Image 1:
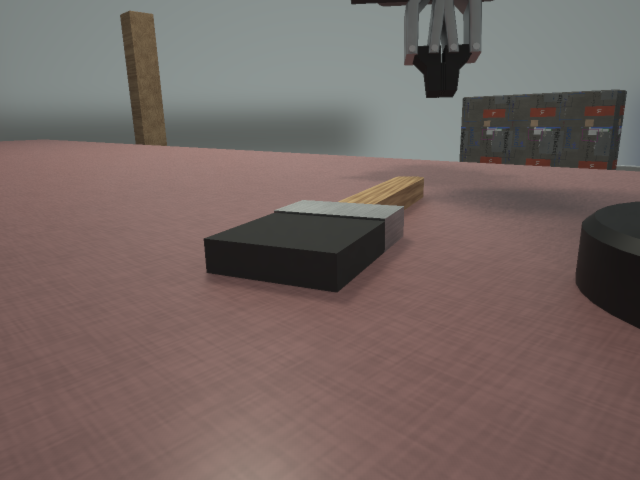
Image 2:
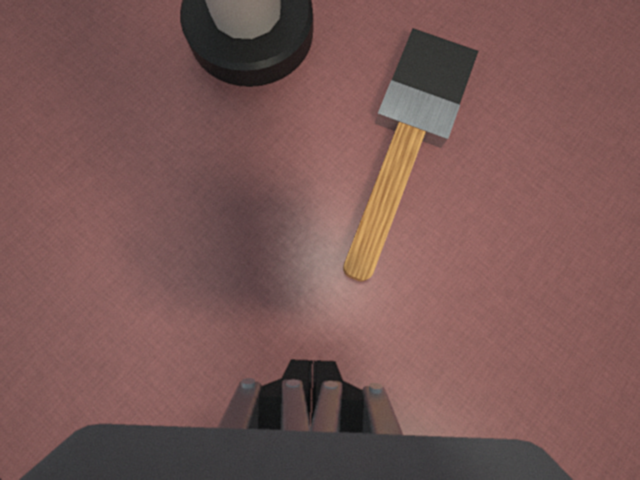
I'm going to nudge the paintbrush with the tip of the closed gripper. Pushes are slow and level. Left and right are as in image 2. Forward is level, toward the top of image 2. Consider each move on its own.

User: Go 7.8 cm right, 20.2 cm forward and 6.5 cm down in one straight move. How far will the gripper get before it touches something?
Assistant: About 17.1 cm

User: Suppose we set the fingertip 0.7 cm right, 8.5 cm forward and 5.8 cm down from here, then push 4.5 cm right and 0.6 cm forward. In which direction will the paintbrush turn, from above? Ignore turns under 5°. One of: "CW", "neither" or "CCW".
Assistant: CCW

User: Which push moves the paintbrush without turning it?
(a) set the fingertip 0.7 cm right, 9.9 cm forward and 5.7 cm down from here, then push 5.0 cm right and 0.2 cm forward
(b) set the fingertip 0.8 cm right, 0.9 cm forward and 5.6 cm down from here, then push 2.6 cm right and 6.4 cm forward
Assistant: (b)

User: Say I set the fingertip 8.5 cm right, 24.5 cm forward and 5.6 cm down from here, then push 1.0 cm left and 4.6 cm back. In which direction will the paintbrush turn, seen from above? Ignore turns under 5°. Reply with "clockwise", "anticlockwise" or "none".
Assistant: none

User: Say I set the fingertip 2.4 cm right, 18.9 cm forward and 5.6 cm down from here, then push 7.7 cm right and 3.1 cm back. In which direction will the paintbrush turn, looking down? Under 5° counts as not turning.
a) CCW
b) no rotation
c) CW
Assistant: c

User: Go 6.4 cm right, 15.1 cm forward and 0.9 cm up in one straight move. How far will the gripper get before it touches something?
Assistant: All the way

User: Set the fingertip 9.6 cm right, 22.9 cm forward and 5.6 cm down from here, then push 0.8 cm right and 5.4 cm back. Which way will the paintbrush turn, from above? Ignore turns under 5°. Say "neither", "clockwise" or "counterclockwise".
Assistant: clockwise

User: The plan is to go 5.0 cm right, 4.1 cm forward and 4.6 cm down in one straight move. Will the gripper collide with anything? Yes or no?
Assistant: No

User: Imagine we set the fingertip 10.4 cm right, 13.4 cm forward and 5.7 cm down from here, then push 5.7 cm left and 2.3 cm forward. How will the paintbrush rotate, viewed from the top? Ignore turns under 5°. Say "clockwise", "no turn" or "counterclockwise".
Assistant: counterclockwise

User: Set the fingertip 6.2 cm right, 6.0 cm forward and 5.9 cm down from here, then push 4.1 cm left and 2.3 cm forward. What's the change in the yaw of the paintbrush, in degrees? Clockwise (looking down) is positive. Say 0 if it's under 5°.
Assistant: 19

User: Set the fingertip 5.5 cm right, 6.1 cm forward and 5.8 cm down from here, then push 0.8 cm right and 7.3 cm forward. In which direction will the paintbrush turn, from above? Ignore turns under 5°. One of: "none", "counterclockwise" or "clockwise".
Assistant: clockwise

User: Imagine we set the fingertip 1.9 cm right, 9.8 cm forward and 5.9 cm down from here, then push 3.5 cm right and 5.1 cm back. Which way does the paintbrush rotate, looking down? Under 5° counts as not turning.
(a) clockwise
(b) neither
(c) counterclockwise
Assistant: c

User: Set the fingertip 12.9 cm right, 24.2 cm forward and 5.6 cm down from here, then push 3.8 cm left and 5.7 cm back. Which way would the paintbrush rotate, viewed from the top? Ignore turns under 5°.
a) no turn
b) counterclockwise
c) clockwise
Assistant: a
